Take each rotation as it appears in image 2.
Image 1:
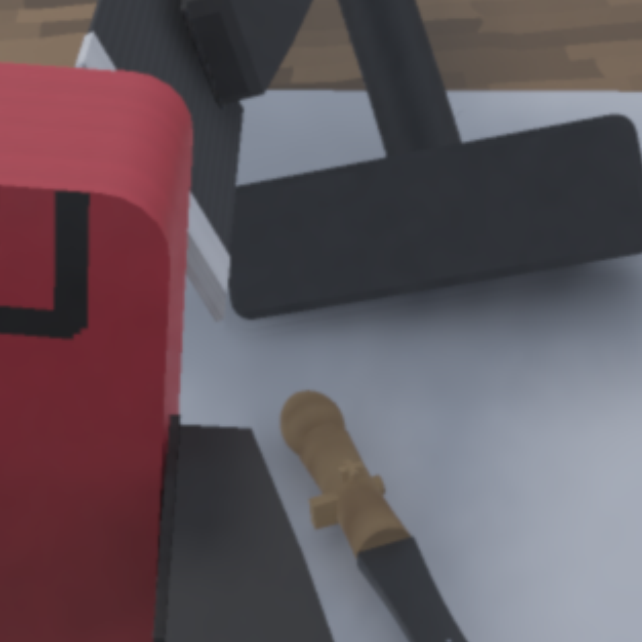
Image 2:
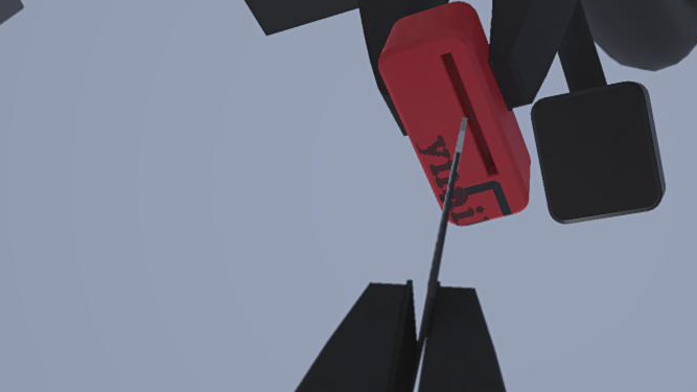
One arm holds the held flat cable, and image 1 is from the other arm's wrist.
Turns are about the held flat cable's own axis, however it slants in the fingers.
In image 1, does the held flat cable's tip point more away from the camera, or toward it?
toward

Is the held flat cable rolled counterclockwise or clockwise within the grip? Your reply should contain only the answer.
clockwise

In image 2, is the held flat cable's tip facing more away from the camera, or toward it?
away

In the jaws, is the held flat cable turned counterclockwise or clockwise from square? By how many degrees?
11° clockwise
